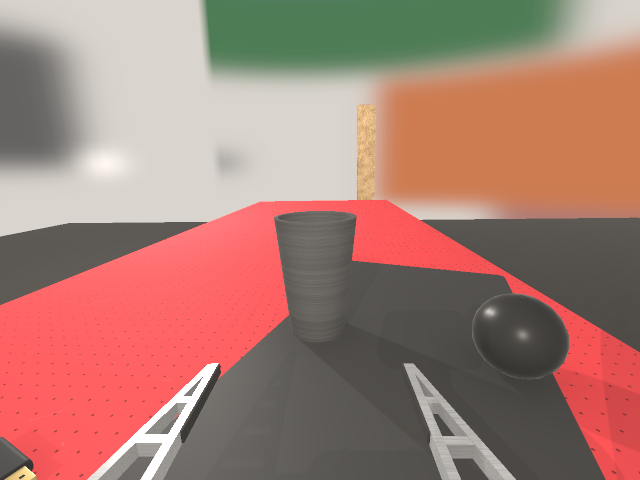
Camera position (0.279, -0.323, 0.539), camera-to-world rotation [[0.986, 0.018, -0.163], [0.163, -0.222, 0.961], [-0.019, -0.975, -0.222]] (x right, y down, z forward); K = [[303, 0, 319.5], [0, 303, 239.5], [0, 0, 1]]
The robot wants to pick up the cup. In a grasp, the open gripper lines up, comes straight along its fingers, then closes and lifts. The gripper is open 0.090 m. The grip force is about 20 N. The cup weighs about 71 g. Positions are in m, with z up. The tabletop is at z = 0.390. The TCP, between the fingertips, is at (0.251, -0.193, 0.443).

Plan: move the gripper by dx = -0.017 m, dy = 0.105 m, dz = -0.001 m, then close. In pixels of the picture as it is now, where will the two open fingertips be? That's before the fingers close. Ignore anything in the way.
(261, 289) and (368, 288)

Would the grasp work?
No

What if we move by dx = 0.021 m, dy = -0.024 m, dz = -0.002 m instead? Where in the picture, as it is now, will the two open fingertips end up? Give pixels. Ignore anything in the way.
(240, 414) and (460, 414)

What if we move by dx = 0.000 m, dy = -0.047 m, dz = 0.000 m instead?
(156, 453) and (414, 455)

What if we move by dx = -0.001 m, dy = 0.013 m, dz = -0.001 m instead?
(230, 355) and (397, 355)

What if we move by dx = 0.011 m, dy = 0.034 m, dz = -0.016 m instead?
(265, 357) and (412, 357)

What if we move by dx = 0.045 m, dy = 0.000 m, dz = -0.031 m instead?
(310, 430) and (493, 431)

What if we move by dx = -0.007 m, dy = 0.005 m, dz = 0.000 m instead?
(213, 361) and (386, 361)

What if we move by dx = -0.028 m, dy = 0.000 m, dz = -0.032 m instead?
(177, 415) and (344, 416)
